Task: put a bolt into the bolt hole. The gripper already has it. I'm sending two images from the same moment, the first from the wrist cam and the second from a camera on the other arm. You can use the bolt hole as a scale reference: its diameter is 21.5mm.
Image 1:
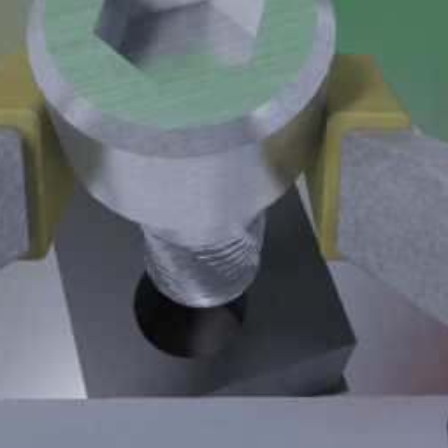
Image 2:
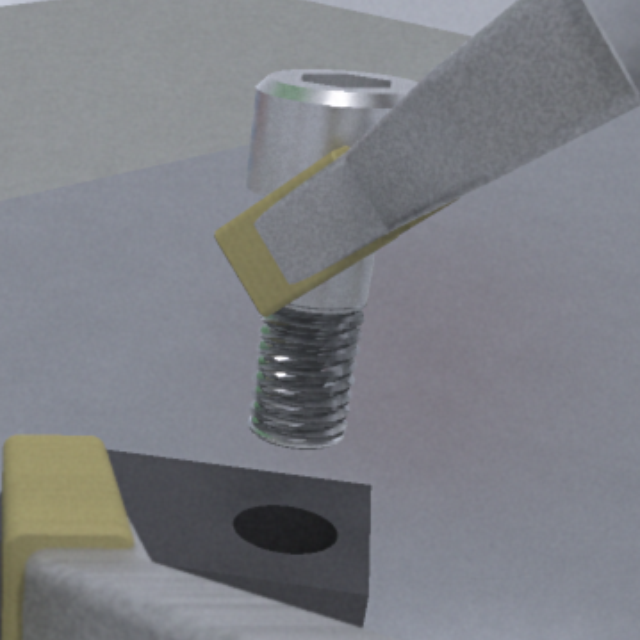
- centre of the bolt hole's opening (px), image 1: (190, 300)
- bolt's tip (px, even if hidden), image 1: (204, 253)
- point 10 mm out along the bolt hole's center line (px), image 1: (188, 283)
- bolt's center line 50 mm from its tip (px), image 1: (190, 99)
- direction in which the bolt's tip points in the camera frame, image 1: [-0.04, 0.51, 0.86]
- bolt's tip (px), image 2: (295, 430)
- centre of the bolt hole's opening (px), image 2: (285, 528)
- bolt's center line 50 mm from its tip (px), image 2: (331, 178)
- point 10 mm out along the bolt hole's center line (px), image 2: (291, 485)
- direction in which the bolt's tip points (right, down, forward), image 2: [-0.04, 0.88, 0.47]
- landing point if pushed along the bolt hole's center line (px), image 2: (282, 520)
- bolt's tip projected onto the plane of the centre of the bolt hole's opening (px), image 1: (207, 291)
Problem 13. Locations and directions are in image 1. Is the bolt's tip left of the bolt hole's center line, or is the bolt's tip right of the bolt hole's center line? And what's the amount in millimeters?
right, 3.4 mm
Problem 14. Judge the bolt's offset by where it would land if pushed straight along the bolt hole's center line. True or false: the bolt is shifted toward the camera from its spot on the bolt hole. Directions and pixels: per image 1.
False
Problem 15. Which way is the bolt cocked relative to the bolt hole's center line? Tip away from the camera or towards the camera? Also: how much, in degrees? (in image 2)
0 degrees
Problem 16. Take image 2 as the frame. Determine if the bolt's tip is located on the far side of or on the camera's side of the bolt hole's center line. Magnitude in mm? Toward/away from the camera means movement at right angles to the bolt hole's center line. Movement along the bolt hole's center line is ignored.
far side, 3.6 mm
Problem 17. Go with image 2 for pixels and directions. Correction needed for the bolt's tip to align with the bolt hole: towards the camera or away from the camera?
towards
